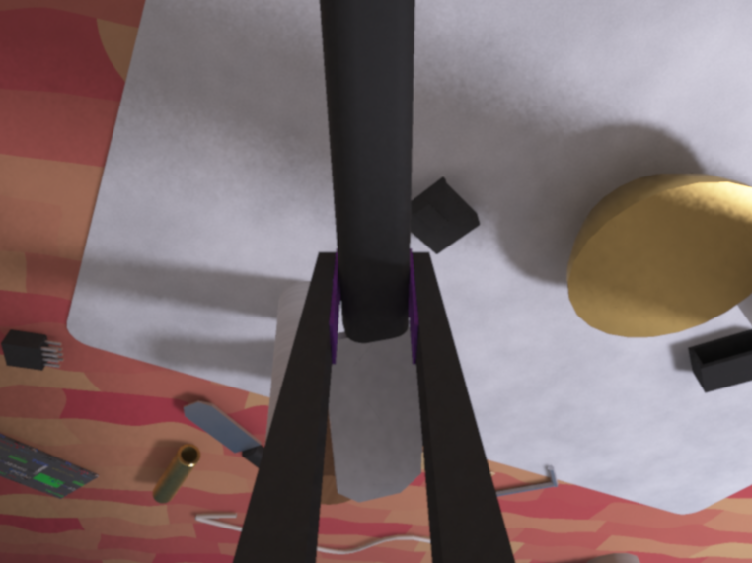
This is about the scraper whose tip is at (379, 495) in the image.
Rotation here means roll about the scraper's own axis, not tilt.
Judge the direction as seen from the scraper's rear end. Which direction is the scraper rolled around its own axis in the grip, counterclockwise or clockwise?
counterclockwise

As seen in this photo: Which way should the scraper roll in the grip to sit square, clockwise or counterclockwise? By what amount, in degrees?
13 degrees clockwise

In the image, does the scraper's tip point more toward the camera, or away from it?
away

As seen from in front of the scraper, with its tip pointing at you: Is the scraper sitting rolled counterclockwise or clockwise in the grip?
clockwise

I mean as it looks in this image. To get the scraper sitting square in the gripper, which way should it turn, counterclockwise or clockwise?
clockwise
